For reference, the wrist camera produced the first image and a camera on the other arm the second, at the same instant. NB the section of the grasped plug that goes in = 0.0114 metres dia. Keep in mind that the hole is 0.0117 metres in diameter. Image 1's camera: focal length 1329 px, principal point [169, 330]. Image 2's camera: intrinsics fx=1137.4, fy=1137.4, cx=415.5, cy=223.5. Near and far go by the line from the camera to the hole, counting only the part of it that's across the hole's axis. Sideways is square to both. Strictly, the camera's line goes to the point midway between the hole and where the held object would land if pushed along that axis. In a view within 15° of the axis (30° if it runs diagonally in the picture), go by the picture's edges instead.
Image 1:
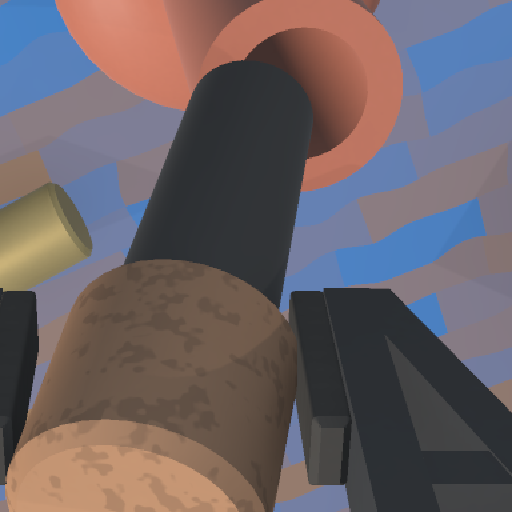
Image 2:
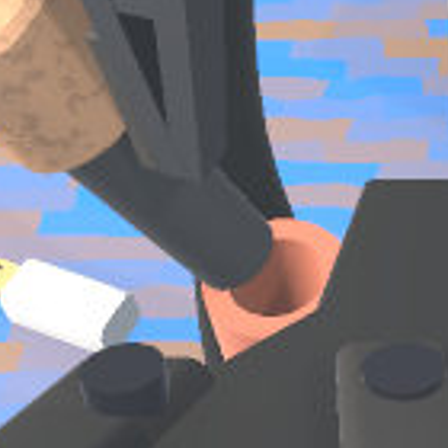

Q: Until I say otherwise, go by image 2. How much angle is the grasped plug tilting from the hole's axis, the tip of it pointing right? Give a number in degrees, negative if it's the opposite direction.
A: 21.1

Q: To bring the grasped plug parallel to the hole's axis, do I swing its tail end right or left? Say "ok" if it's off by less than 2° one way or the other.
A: Right

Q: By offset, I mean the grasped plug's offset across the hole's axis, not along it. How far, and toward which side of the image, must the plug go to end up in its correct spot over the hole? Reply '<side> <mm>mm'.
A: right 4mm

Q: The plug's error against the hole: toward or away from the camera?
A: Away
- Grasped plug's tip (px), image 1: [250, 115]
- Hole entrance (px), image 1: [299, 95]
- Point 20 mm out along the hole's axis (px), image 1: [346, 183]
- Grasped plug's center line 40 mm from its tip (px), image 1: [148, 468]
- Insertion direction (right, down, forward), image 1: [-0.08, -0.47, 0.88]
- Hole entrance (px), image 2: [276, 276]
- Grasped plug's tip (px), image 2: [235, 251]
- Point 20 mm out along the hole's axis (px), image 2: [247, 162]
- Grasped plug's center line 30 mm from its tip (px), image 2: [75, 102]
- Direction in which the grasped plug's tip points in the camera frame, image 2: [0.40, 0.50, 0.77]
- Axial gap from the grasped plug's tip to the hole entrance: 3 mm
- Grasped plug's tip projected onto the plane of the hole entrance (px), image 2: [240, 268]
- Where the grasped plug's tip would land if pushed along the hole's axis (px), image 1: [245, 102]

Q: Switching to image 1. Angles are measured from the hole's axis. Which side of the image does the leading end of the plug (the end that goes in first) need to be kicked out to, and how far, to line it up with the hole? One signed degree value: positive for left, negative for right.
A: 20.5°
